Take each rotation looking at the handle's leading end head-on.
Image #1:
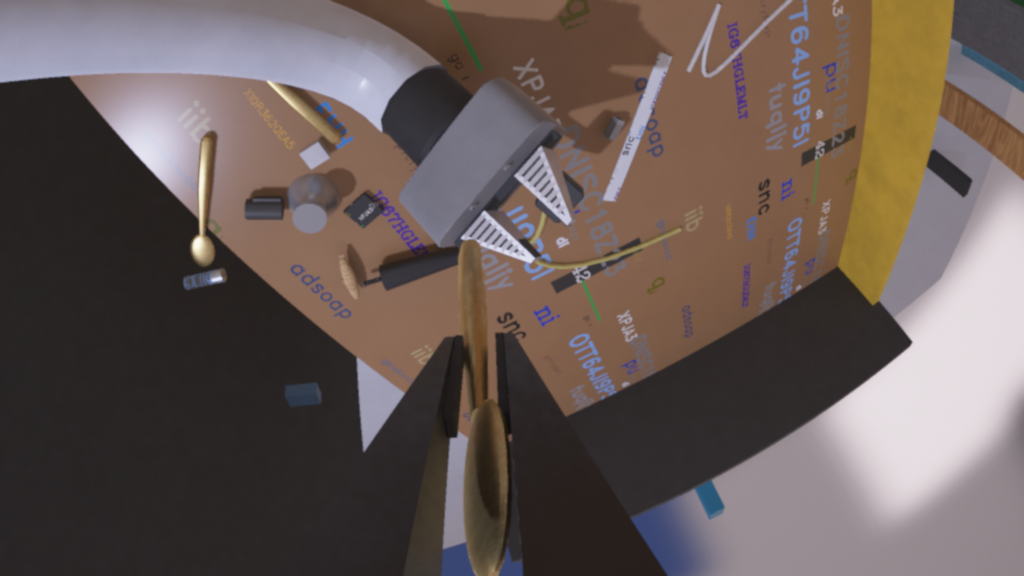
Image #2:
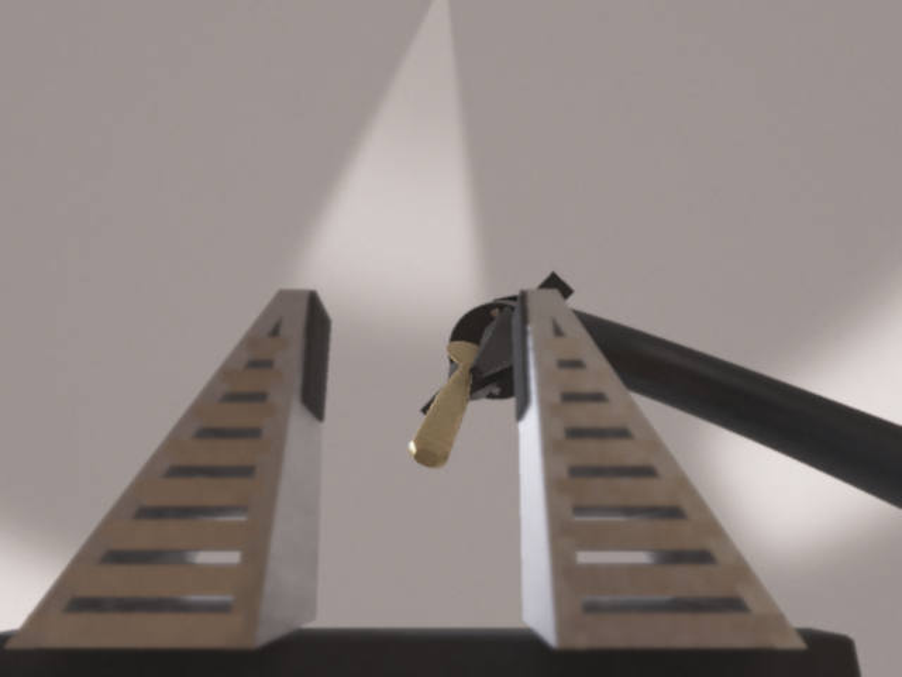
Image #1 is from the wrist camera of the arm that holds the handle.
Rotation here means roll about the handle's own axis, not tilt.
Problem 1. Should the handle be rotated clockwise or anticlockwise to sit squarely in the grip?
Clockwise
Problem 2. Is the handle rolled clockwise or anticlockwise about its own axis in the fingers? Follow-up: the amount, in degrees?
Anticlockwise, 19.7°
